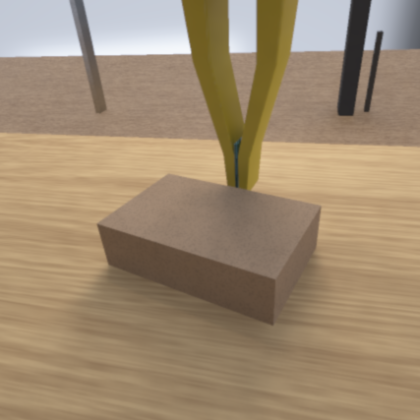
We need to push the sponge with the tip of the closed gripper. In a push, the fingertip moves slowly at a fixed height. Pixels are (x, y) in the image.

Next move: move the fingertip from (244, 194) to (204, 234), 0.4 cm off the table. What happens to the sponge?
It slides, and turns counterclockwise by about 15° (seen from above).
